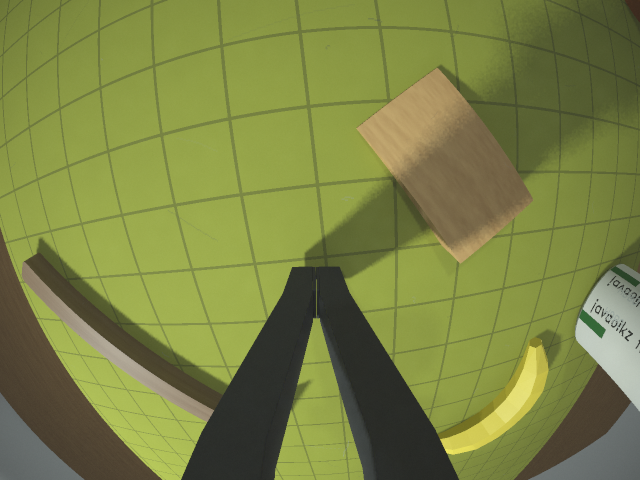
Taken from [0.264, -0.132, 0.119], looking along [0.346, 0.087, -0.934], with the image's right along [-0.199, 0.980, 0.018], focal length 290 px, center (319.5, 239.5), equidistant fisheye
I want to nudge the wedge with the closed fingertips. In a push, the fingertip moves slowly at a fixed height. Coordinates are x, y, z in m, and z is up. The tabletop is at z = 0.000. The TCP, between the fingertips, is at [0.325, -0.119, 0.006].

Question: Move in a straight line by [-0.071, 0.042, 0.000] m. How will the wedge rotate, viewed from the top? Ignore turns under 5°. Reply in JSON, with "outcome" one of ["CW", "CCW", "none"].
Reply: {"outcome": "CW"}

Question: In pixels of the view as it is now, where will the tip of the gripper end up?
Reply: [449, 143]

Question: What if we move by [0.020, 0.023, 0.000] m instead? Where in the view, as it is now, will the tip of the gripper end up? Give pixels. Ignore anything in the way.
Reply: [354, 322]
